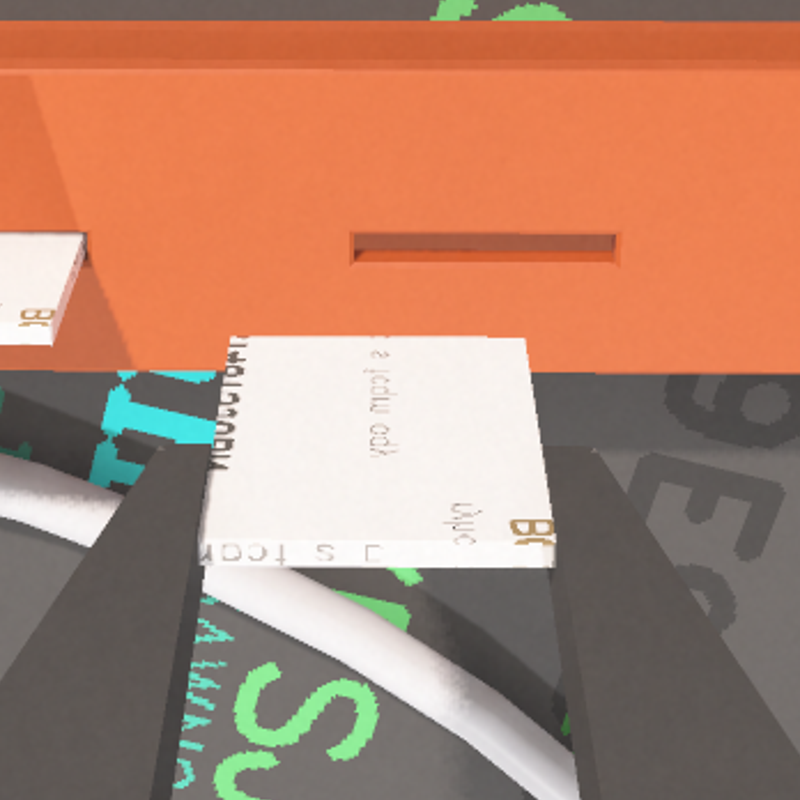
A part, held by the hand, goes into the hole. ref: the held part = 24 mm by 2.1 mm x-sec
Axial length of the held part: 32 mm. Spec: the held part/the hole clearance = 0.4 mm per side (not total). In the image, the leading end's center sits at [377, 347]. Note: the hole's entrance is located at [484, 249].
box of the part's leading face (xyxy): [231, 335, 524, 359]
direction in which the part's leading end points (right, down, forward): [0.02, -0.40, 0.92]
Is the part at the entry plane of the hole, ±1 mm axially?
no
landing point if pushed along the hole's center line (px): [377, 225]
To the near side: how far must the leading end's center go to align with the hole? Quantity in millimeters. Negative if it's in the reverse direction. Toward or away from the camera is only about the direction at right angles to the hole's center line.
-3.2
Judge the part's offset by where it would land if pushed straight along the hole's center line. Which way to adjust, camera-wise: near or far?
Far.
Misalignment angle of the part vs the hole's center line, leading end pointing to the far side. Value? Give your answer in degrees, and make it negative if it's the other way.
0
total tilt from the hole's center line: 0°
